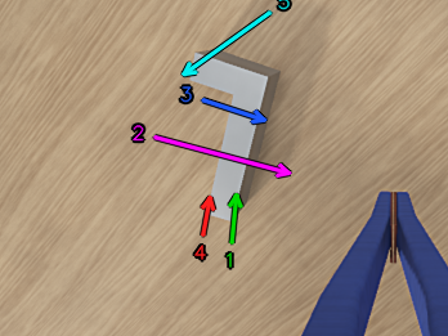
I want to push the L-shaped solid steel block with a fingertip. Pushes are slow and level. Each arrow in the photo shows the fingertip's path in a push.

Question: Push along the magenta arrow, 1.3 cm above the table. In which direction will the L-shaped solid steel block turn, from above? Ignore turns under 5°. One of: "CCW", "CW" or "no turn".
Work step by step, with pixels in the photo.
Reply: The push goes from (155, 137) to (288, 173).
In the photo, it goes mostly right.
The center of mass is at (239, 128).
The push's line passes below the center of mass.
Pushing right, below the center of mass, turns it counterclockwise.
Answer: CCW
